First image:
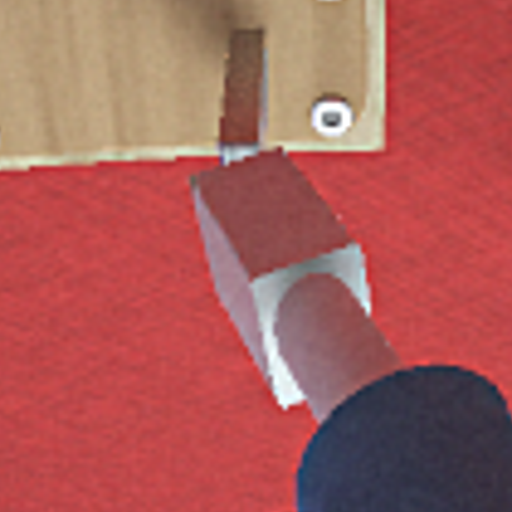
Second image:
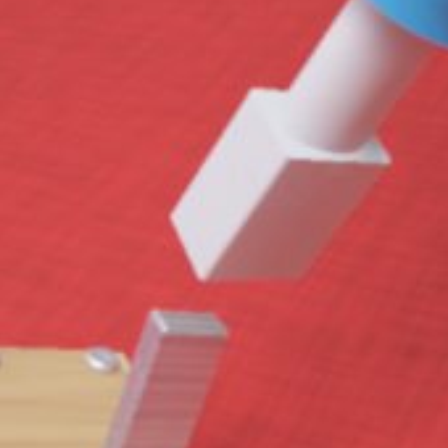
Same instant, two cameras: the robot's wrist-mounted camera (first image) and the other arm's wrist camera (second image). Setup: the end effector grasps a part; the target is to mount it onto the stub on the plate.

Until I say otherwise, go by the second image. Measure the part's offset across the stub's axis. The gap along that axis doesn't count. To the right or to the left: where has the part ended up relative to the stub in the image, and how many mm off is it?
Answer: To the right, 2.4 mm

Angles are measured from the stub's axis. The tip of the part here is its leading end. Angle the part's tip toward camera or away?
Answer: toward

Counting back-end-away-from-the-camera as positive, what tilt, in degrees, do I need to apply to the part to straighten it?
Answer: 16 degrees

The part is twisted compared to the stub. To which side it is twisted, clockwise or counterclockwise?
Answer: Counterclockwise

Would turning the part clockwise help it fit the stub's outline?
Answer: Yes.

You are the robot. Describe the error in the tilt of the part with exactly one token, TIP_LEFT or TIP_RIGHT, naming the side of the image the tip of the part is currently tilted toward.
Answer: TIP_LEFT
